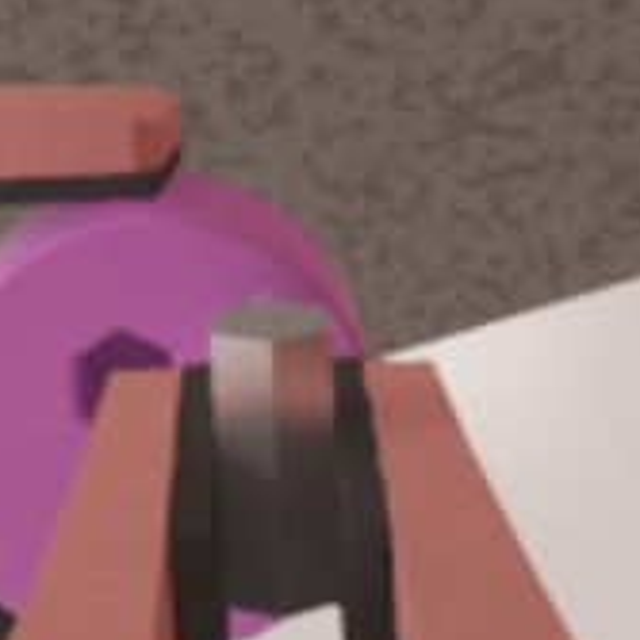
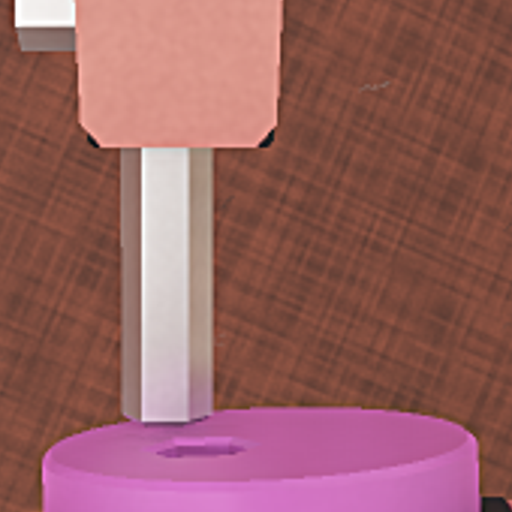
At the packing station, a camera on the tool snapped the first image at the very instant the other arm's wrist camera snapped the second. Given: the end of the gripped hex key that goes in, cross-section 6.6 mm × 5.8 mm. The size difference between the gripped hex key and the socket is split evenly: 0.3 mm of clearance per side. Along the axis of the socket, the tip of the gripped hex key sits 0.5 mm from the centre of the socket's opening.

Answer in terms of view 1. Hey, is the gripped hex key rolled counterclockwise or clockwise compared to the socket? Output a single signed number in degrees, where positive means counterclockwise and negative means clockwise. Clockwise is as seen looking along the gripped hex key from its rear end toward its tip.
0
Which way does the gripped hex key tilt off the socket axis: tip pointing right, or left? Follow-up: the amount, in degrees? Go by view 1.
1 deg right
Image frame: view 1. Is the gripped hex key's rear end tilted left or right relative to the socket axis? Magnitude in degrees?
1 deg left
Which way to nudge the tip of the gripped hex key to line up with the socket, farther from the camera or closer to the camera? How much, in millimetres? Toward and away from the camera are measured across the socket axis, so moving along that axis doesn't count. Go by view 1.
3.1 mm farther
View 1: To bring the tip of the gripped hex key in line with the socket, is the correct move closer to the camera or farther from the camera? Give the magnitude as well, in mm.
3.1 mm farther
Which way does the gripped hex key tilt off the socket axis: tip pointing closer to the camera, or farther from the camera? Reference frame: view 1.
closer
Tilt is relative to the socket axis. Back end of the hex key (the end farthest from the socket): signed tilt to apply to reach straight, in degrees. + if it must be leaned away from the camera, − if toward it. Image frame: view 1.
-3°
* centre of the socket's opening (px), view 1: (125, 384)
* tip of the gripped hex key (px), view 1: (270, 337)
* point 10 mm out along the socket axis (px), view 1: (120, 433)
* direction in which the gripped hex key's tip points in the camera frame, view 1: [0.03, -0.13, 0.99]
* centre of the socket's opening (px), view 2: (201, 446)
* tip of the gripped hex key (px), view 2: (167, 419)
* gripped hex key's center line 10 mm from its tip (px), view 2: (167, 282)
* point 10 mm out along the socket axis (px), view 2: (194, 297)
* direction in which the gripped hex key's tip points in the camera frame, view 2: [0.00, 1.00, 0.04]
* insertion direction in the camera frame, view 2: [0.05, 1.00, 0.02]
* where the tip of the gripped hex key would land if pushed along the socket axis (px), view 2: (167, 425)
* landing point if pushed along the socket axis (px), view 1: (270, 335)
